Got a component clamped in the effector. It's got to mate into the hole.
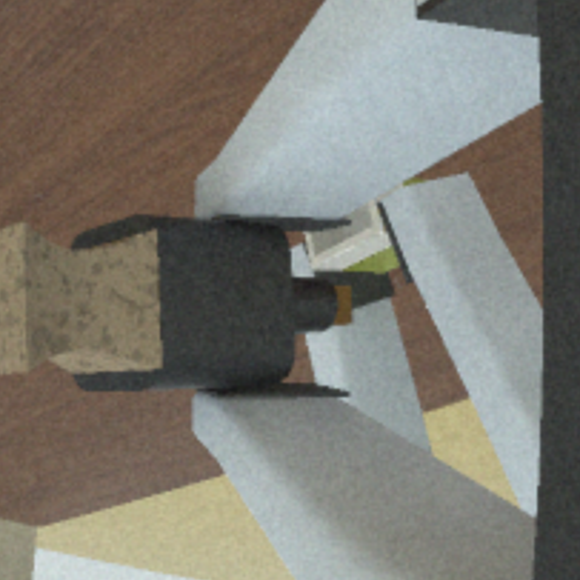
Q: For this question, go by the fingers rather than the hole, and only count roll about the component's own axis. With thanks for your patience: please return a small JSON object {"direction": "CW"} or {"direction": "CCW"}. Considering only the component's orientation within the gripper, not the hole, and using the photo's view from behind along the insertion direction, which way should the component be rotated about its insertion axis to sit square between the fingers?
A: {"direction": "CW"}

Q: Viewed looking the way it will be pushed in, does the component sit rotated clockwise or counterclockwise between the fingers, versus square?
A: counterclockwise

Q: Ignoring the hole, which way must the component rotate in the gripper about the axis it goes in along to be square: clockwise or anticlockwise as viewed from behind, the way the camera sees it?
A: clockwise

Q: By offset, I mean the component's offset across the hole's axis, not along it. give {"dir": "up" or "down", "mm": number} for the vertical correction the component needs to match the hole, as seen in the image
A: {"dir": "up", "mm": 17.8}

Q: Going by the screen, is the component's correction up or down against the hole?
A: The correction is up on the screen.

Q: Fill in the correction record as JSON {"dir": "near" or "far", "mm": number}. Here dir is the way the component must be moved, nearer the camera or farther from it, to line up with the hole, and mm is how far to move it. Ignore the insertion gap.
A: {"dir": "far", "mm": 23.5}

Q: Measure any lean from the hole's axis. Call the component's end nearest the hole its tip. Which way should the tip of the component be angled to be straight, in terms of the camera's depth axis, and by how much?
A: Toward the camera, 3°

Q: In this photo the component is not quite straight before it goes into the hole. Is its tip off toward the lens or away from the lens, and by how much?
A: Away from the lens, 3°

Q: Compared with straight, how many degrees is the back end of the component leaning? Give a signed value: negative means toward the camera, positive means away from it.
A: -3°

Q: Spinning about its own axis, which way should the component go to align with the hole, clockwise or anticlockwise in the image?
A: It should go anticlockwise.

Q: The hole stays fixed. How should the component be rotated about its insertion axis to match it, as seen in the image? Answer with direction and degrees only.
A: counterclockwise 11 degrees
